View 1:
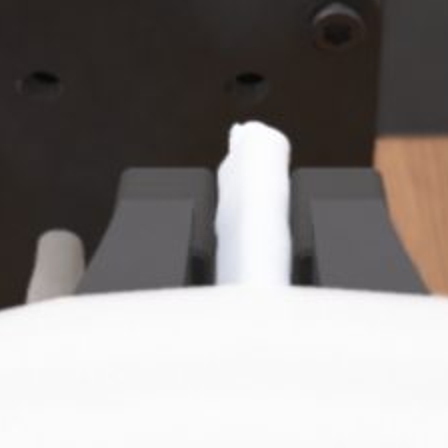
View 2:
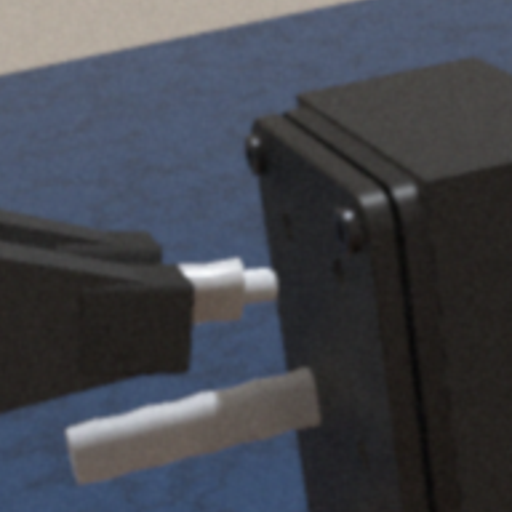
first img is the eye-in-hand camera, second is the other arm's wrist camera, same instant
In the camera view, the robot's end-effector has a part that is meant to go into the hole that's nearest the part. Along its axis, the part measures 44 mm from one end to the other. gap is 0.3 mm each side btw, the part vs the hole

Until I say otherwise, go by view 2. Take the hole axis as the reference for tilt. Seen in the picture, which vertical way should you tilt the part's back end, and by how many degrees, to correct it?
Down, 6.4°
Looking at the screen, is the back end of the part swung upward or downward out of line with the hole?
upward
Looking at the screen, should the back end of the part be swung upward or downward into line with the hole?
downward
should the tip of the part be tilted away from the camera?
no
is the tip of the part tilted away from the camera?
yes
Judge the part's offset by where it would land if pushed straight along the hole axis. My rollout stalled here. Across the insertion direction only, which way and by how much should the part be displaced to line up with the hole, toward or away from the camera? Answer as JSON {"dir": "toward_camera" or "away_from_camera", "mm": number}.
{"dir": "away_from_camera", "mm": 0.9}
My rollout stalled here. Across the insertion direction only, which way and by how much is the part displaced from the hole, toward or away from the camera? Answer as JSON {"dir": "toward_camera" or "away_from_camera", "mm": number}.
{"dir": "toward_camera", "mm": 0.9}
